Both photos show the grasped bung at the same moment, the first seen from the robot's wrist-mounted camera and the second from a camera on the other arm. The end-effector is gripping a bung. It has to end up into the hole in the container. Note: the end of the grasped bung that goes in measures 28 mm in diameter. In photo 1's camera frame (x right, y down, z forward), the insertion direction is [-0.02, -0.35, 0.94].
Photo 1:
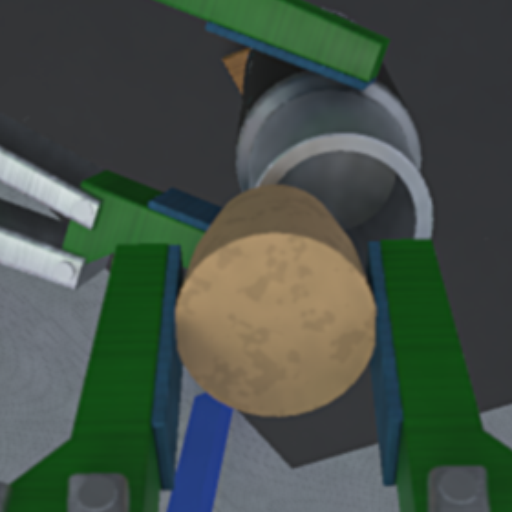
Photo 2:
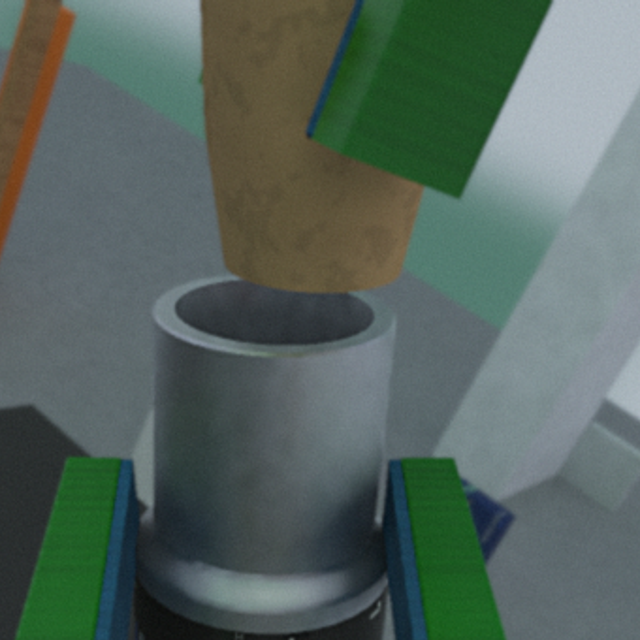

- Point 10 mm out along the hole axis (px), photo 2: (277, 240)
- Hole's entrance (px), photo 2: (274, 309)
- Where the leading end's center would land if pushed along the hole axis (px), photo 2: (307, 339)
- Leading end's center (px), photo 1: (274, 245)
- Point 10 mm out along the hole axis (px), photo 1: (344, 243)
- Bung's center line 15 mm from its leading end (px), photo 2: (319, 144)
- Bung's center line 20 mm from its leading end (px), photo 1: (275, 292)
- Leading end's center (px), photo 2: (312, 264)
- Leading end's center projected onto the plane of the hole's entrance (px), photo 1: (274, 225)
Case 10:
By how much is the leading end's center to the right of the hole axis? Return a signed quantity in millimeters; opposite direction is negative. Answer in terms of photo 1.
-12
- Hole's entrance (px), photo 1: (340, 223)
